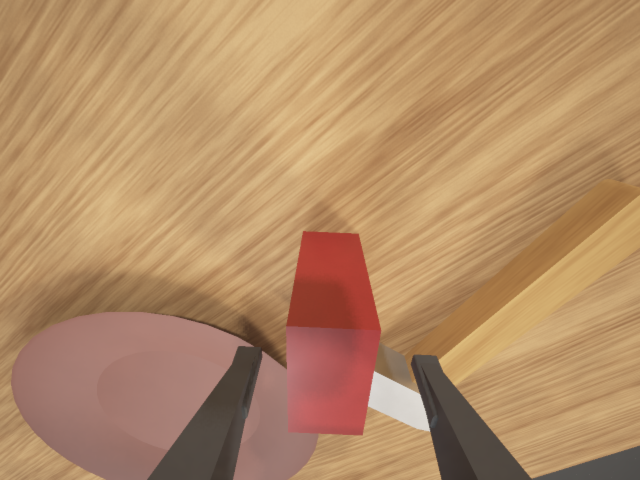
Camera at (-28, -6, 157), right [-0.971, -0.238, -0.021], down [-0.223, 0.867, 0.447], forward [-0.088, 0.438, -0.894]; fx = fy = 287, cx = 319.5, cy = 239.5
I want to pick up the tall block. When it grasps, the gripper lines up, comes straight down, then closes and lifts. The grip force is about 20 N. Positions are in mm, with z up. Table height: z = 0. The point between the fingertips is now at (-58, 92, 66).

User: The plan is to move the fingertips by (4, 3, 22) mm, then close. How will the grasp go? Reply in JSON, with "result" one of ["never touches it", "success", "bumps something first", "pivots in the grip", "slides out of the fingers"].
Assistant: {"result": "never touches it"}

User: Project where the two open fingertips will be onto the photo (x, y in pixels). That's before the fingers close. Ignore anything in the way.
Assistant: (238, 402) and (413, 410)

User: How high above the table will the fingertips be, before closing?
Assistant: 89 mm
